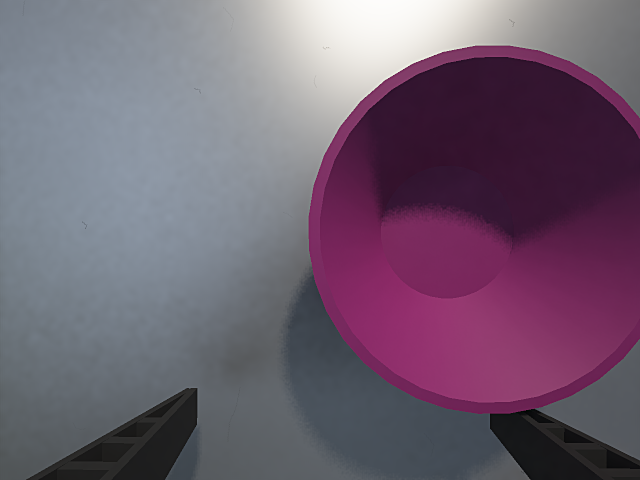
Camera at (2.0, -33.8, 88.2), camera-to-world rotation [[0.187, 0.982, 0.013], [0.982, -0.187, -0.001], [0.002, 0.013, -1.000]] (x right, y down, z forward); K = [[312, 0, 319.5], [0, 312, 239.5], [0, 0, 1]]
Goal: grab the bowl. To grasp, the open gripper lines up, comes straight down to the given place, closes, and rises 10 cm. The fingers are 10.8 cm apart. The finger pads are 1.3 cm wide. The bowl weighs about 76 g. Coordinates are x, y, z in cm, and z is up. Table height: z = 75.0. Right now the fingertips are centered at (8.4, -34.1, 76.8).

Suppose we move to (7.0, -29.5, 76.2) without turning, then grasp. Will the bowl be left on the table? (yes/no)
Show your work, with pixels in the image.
Open fingertips: (311, 339) and (589, 343)
Their height above the table: 1.2 cm
Way in: clear.
The fingers overlap it by 2.6 cm from their tips.
They meet a corner or a slope.
That's too steep for friction to hold.
Answer: yes
